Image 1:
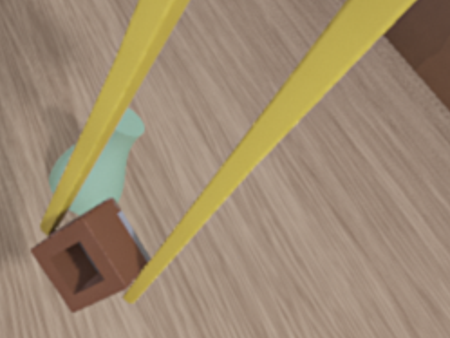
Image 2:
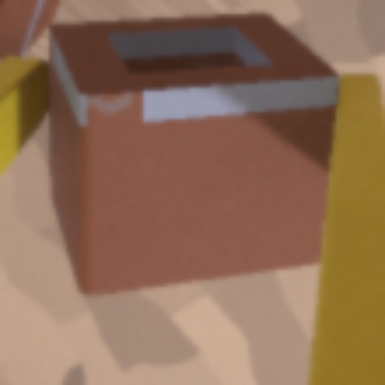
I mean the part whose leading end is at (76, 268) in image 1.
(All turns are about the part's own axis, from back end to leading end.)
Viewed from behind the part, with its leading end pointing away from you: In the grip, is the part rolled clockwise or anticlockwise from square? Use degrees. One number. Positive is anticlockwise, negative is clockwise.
22

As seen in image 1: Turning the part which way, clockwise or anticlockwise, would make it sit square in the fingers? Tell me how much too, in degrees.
22° anticlockwise

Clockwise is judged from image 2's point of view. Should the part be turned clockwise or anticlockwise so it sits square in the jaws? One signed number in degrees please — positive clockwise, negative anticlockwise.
22

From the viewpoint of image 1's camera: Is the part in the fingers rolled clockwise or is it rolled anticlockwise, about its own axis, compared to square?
clockwise
